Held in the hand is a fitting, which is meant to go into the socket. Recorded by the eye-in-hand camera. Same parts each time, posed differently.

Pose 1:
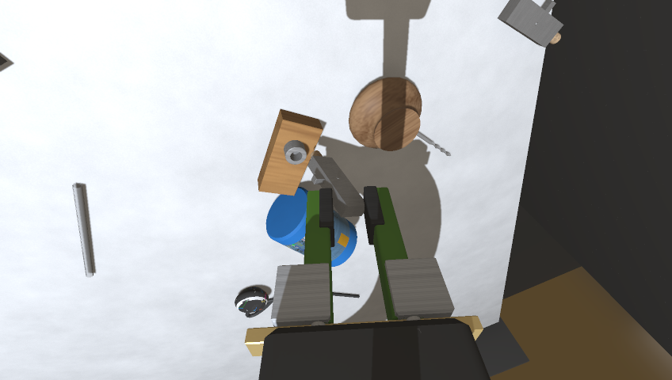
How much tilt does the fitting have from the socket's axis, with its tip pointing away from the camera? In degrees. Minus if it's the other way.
-6
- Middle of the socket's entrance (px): (296, 156)
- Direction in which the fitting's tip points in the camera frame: [-0.46, -0.66, 0.59]

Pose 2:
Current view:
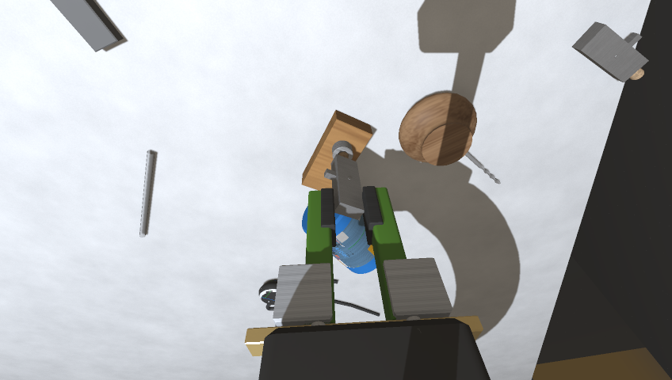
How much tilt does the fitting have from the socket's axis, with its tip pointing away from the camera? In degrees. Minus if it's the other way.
0
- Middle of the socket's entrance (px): (342, 155)
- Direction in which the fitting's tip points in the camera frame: [-0.05, -0.66, 0.75]

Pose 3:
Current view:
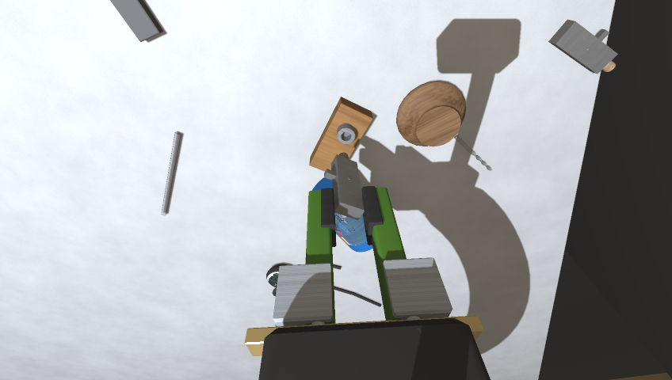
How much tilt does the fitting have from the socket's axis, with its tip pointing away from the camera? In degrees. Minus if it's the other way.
-2
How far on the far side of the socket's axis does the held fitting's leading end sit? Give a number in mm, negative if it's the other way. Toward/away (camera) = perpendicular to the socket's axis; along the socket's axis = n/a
-2
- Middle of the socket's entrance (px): (346, 136)
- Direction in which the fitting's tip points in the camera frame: [-0.04, -0.65, 0.76]

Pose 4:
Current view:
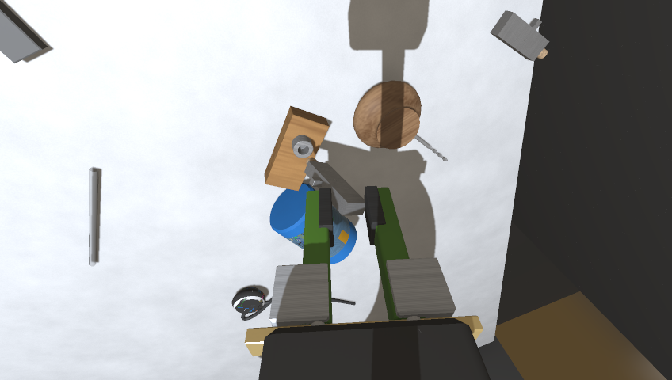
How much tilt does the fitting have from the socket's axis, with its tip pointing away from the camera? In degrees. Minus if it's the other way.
-3
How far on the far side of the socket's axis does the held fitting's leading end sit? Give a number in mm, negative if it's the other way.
1
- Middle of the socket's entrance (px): (303, 149)
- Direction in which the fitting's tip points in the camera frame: [-0.52, -0.56, 0.64]

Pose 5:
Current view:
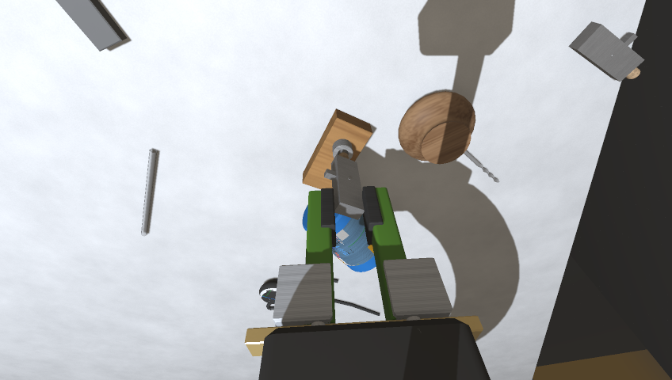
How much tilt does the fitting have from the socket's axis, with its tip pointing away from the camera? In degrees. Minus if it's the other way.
0
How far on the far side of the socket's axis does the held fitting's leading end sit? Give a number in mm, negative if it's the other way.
0
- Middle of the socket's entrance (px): (343, 154)
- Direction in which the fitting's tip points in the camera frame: [-0.04, -0.65, 0.76]

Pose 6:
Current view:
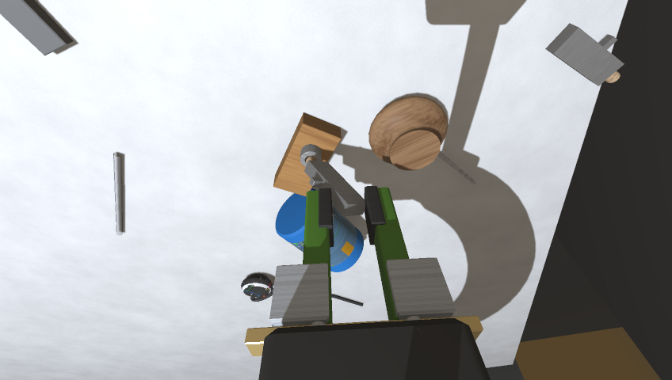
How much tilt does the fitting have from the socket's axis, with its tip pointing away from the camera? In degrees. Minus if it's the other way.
5
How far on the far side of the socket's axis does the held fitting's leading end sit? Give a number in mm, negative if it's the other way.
-2
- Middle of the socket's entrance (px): (310, 160)
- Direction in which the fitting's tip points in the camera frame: [-0.52, -0.58, 0.63]

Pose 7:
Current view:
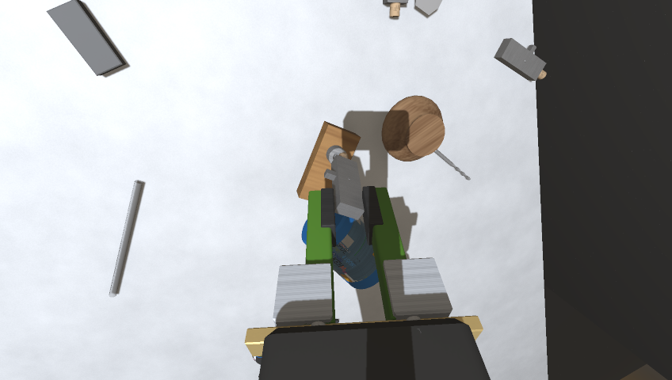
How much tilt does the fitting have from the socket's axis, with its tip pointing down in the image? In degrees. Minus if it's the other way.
-16
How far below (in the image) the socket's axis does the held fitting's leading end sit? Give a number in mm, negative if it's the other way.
-6
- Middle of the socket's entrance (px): (338, 157)
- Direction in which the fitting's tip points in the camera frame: [-0.04, -0.65, 0.76]

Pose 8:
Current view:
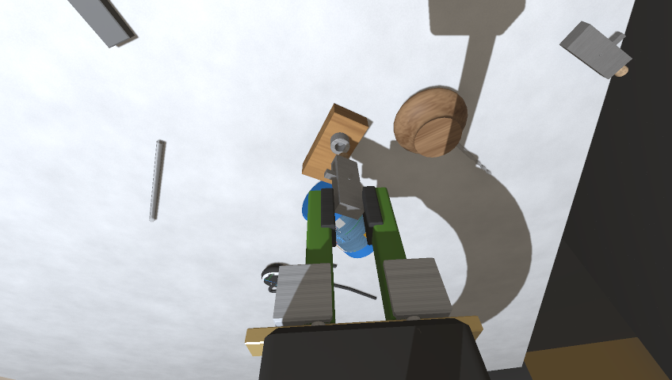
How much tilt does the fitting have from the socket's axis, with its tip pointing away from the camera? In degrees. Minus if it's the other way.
3
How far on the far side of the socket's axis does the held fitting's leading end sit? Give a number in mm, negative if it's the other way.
-2
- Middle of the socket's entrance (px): (340, 147)
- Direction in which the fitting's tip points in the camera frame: [-0.04, -0.65, 0.76]
